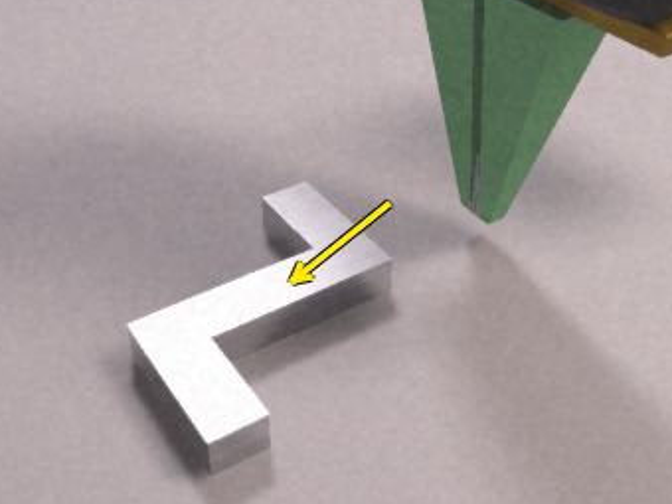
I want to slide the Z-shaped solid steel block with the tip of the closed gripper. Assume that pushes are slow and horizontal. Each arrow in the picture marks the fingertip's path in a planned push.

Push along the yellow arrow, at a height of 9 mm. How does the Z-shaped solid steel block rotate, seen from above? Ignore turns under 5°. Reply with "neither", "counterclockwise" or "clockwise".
neither
